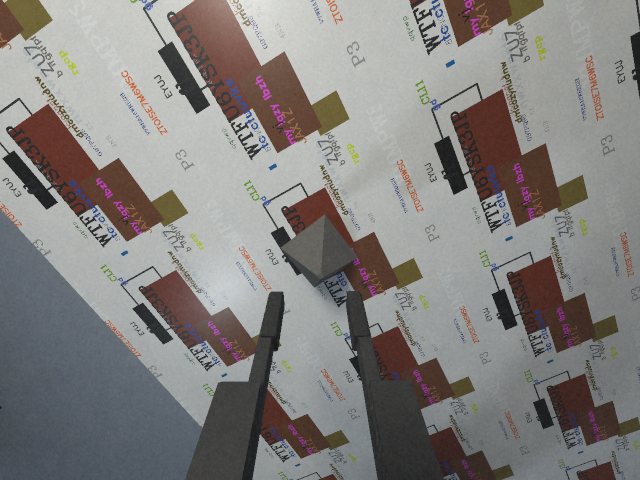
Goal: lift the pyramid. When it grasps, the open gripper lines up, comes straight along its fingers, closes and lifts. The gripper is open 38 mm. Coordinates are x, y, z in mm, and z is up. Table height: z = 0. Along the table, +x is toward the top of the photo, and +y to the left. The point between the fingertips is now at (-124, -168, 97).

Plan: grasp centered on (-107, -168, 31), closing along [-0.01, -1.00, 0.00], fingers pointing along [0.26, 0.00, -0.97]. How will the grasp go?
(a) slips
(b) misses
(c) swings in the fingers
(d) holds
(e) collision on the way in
a
